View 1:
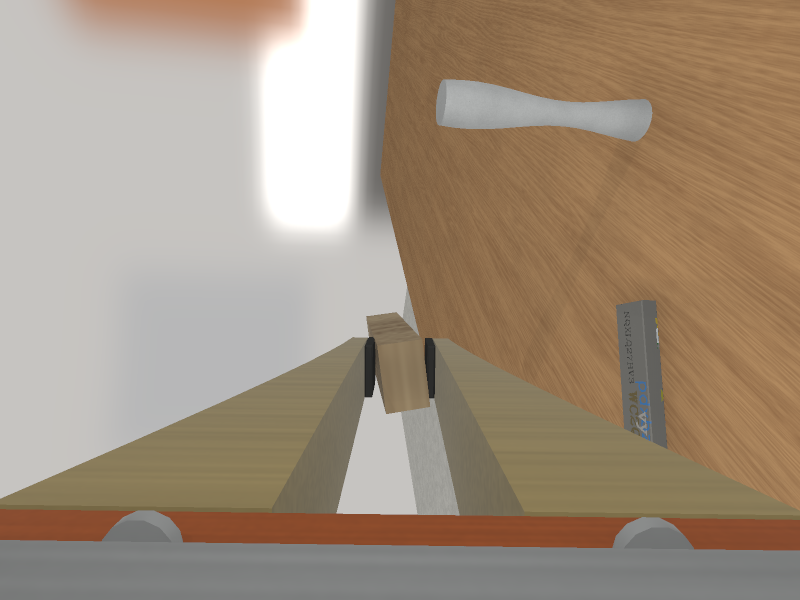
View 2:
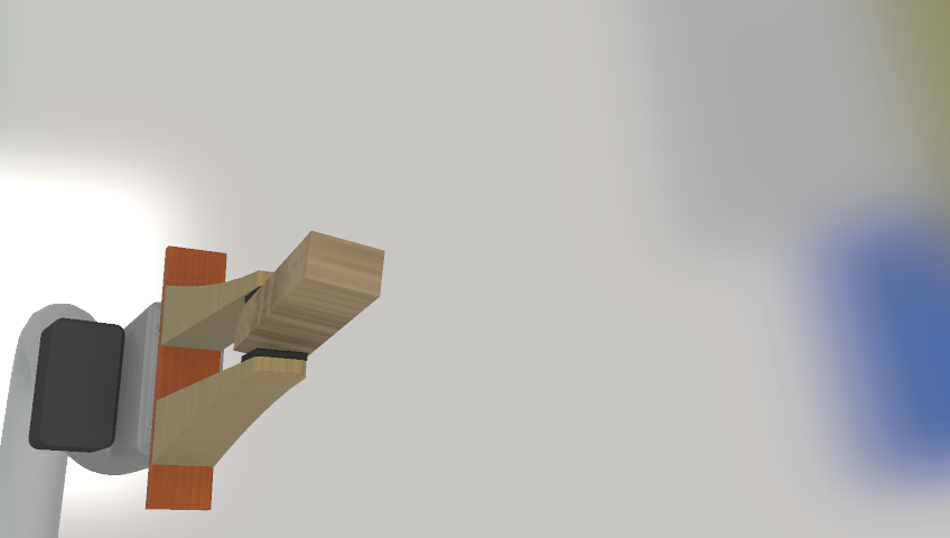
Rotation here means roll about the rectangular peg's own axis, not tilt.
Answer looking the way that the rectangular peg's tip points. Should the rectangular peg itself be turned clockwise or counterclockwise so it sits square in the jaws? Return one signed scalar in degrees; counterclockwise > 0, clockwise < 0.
-8
